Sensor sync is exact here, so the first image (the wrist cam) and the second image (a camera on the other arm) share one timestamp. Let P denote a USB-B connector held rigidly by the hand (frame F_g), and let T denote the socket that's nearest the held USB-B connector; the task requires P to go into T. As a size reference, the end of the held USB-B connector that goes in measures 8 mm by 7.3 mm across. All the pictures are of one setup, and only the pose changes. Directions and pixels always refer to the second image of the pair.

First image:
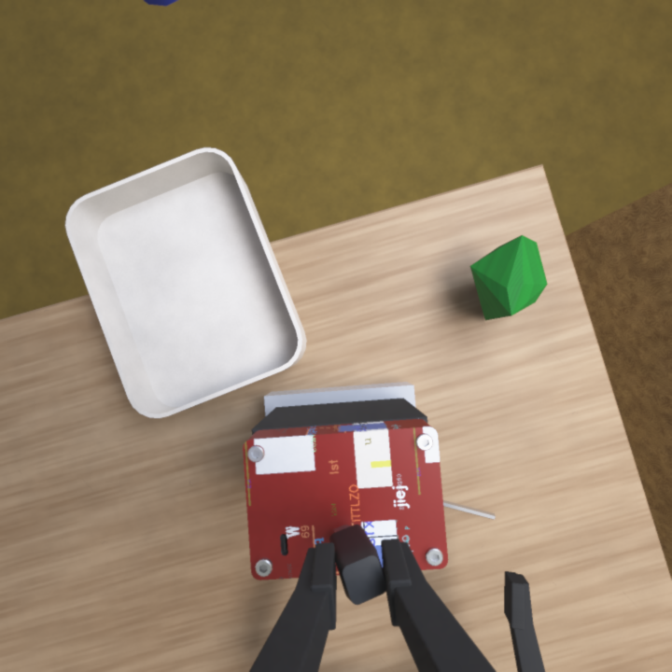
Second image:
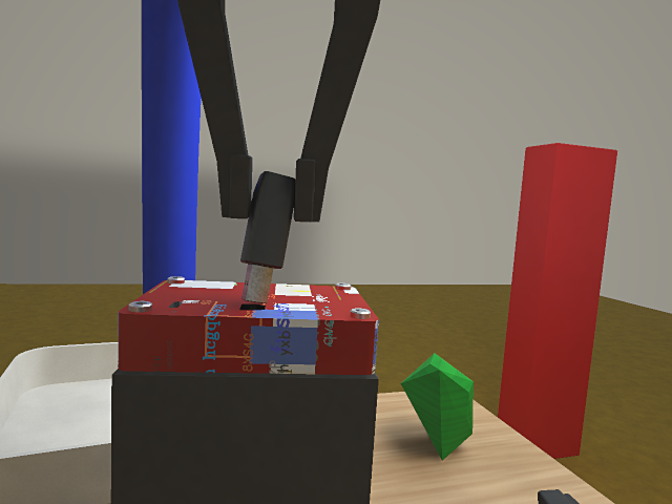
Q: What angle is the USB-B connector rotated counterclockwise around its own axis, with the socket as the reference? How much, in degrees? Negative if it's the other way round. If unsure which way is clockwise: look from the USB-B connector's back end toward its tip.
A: 14
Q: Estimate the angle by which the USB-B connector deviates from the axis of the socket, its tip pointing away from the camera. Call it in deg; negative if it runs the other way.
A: -10
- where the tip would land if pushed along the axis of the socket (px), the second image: [254, 305]
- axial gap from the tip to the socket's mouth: 0.0013 m

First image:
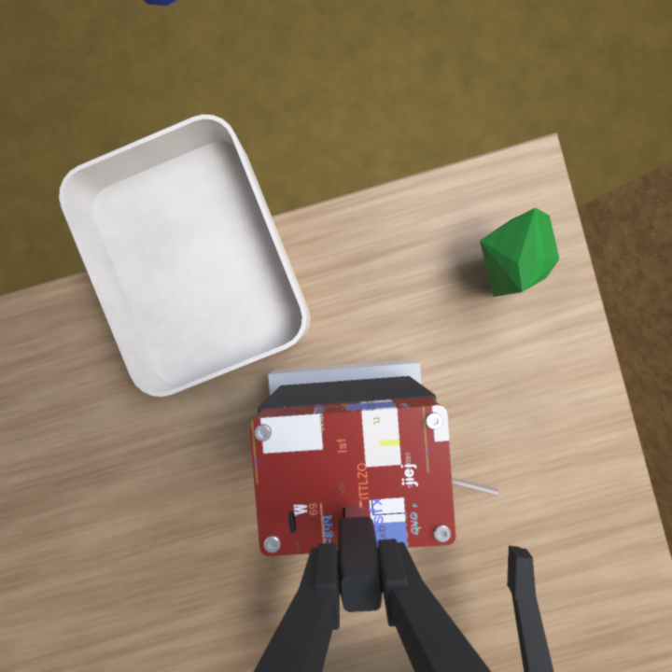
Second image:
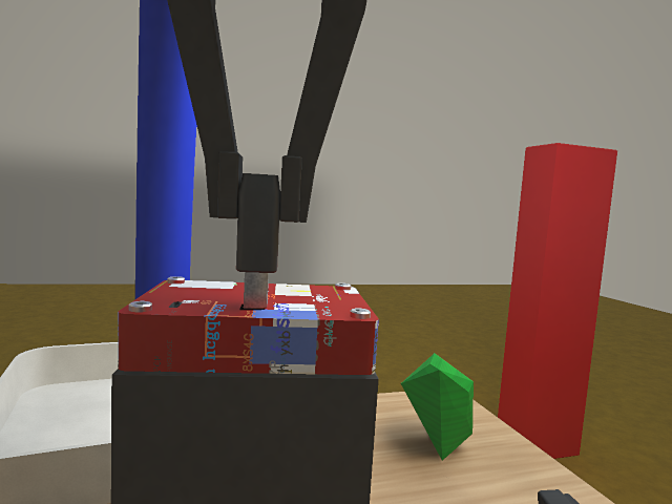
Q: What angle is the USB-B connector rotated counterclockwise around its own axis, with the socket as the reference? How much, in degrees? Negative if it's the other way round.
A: 0
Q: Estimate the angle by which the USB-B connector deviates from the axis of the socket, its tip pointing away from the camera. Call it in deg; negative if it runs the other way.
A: 0
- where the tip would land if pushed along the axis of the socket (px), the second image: [255, 306]
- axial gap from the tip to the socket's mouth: 0.0002 m

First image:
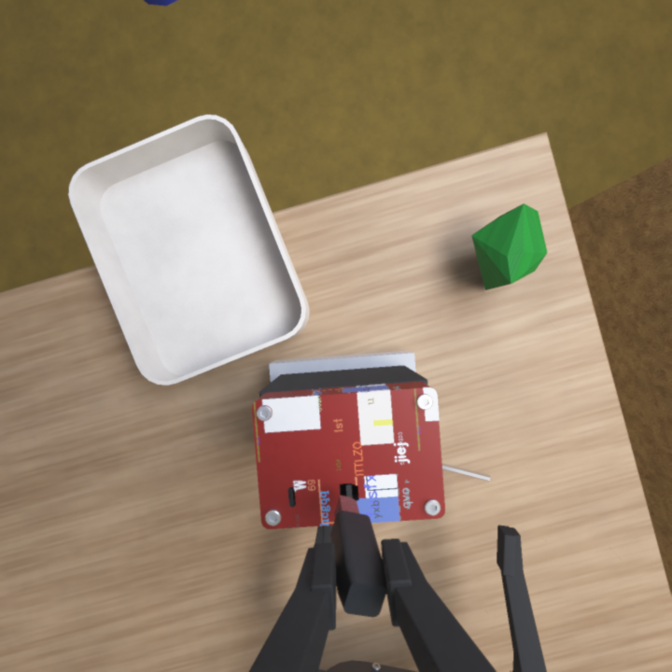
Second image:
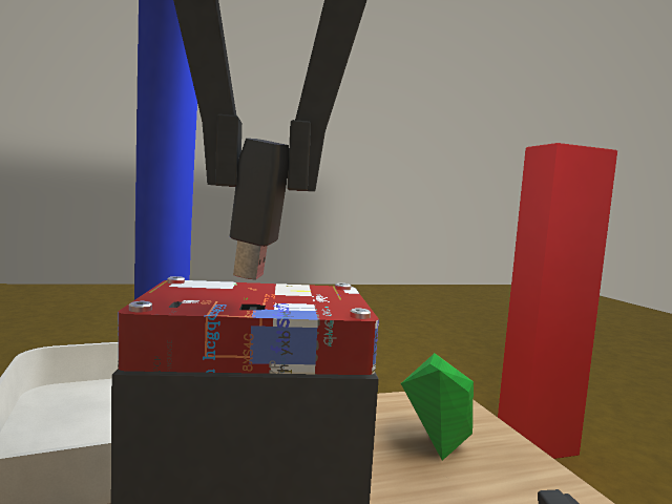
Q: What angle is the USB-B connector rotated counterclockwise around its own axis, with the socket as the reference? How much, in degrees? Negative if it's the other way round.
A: -19
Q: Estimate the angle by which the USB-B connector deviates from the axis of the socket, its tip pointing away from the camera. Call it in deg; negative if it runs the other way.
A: 10
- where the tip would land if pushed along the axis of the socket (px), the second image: [247, 306]
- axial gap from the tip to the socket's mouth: 0.0104 m

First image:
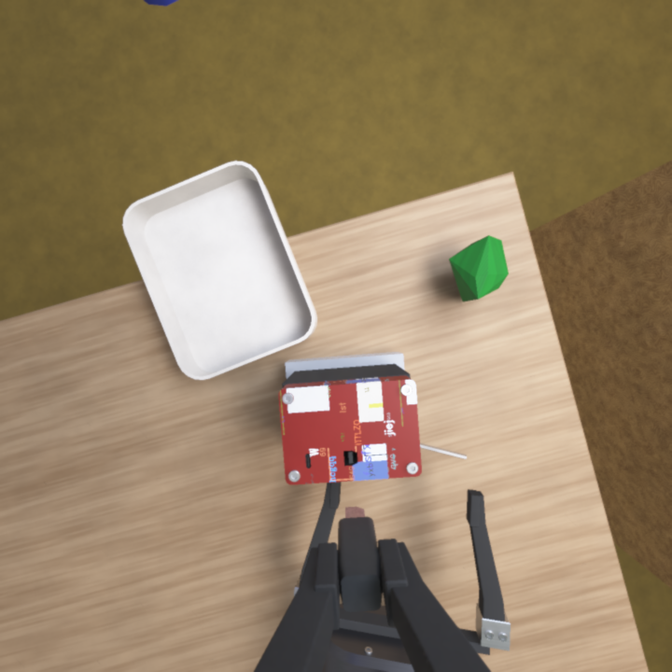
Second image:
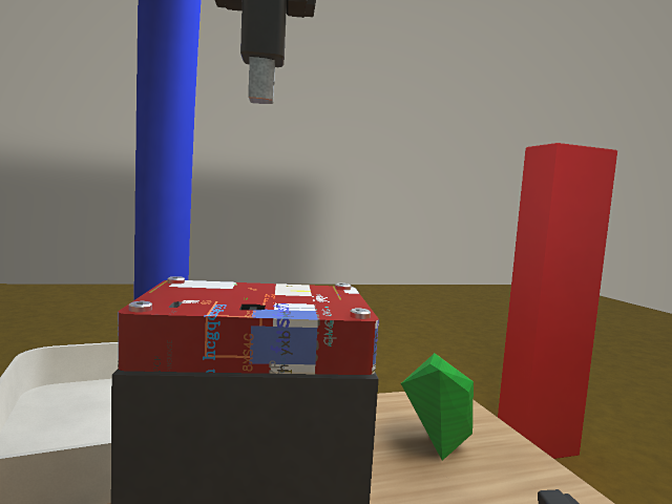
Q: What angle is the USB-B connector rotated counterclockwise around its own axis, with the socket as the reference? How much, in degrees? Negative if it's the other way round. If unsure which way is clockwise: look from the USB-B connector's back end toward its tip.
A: 0
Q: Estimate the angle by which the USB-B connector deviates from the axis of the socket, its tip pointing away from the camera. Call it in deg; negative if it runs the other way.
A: 0
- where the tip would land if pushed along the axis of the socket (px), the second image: [252, 307]
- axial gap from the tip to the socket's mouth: 0.0647 m
